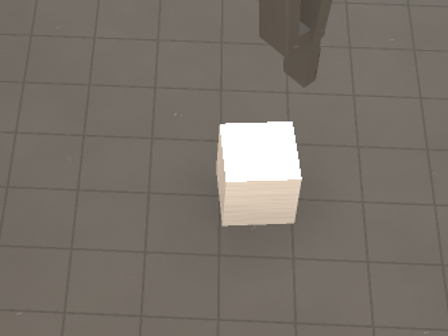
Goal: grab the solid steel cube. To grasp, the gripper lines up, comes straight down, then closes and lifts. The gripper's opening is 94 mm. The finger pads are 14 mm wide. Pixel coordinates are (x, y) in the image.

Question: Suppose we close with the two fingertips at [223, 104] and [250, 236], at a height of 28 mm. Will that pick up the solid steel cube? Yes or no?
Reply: Yes
